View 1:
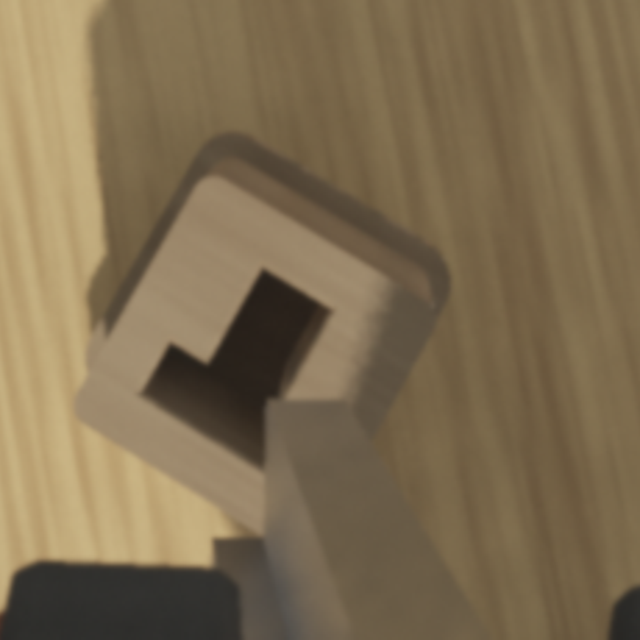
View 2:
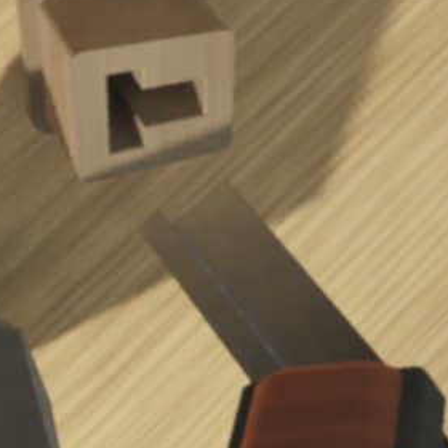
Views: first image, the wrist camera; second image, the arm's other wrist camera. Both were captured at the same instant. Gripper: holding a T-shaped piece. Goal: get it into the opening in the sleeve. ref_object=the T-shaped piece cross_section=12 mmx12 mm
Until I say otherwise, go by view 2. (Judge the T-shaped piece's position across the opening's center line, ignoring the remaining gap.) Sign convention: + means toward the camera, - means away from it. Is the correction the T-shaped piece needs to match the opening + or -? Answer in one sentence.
The correction is +.
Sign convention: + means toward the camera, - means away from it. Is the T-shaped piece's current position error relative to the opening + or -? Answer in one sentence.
The error is -.
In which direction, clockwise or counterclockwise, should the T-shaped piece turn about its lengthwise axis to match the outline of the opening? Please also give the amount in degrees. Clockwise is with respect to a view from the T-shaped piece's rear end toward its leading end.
clockwise, 29 deg
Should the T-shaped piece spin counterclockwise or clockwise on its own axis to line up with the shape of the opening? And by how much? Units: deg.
clockwise, 29 deg
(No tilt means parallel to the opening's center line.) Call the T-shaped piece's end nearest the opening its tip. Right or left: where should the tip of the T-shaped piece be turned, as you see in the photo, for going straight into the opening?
right
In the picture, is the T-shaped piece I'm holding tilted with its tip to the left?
Yes
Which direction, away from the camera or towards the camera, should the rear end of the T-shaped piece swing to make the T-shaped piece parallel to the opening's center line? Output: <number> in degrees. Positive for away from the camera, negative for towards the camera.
-7
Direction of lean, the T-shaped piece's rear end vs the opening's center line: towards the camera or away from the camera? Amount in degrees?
away, 7 deg
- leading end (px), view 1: (303, 494)
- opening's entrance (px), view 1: (254, 362)
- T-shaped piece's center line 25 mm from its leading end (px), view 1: (349, 618)
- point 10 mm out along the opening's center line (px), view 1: (244, 393)
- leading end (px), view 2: (197, 217)
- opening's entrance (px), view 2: (158, 105)
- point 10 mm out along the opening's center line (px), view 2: (183, 142)
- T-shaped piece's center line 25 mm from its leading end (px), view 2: (298, 343)
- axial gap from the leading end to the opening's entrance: 19 mm
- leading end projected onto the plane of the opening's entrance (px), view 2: (148, 142)
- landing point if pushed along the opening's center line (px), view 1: (313, 420)
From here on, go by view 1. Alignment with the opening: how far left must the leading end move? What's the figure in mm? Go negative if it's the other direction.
+5
